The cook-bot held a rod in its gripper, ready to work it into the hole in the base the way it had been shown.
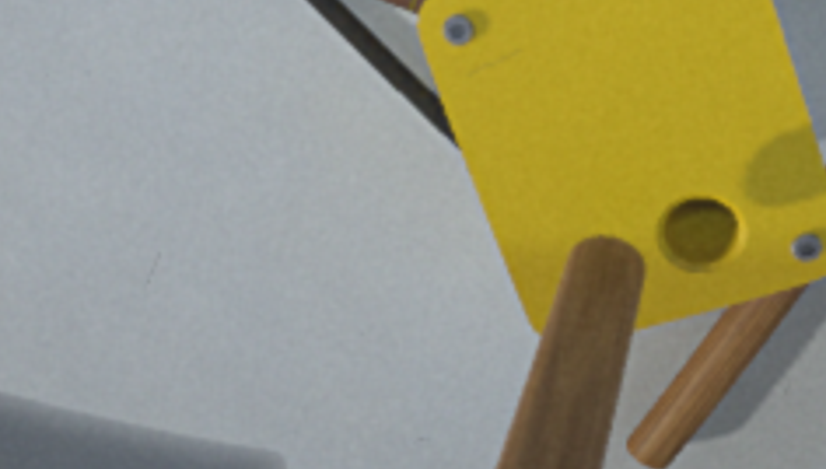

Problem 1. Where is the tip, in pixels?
(606,267)
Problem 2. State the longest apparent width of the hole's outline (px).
76 px
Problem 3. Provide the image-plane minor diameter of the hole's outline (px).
67 px
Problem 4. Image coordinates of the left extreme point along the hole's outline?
(663,231)
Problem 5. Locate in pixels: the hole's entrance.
(701,234)
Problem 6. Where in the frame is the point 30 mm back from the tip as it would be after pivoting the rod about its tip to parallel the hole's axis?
(584,395)
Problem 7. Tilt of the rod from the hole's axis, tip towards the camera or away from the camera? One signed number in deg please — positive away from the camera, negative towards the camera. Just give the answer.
-9
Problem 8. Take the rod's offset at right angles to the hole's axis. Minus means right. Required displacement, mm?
-12 mm
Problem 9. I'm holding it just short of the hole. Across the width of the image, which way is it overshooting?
To the left.
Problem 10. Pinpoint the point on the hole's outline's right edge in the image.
(739,236)
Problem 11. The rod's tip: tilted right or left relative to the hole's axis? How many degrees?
right, 4°
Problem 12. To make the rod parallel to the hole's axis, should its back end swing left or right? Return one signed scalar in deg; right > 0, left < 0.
+4
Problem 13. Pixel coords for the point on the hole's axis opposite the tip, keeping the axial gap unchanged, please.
(702,270)
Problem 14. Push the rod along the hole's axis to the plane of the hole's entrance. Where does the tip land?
(612,231)
